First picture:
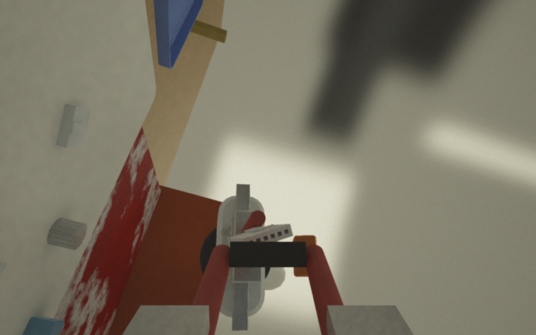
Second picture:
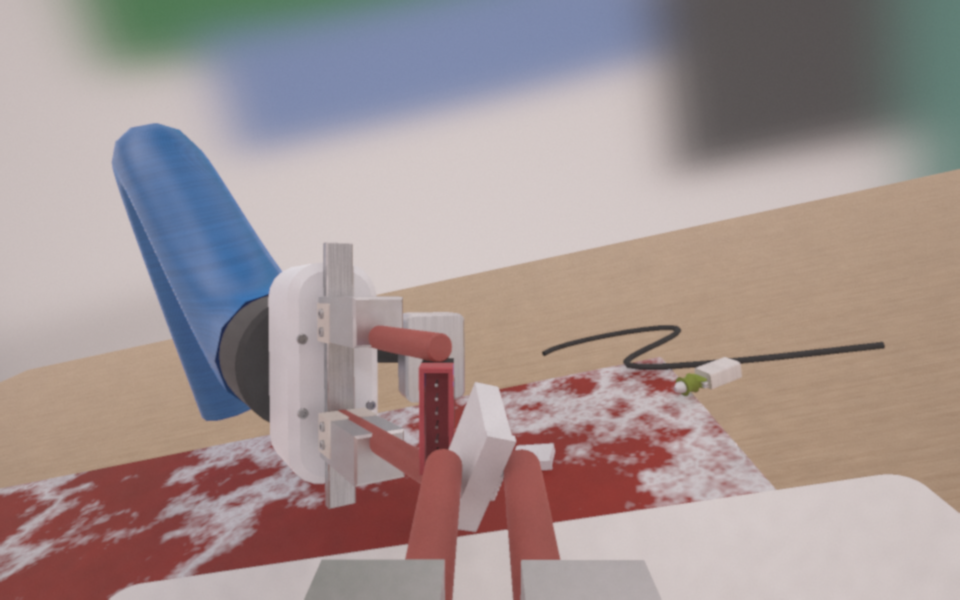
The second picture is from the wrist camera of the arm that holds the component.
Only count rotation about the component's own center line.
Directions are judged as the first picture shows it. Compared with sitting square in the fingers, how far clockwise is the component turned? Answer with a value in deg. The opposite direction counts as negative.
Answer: -19.0

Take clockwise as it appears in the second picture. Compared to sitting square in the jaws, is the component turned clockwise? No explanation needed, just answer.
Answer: yes

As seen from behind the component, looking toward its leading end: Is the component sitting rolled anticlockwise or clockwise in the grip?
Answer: clockwise

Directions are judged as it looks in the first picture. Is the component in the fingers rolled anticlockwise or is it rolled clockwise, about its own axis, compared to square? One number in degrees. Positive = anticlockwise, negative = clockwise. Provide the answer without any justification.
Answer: +19.0
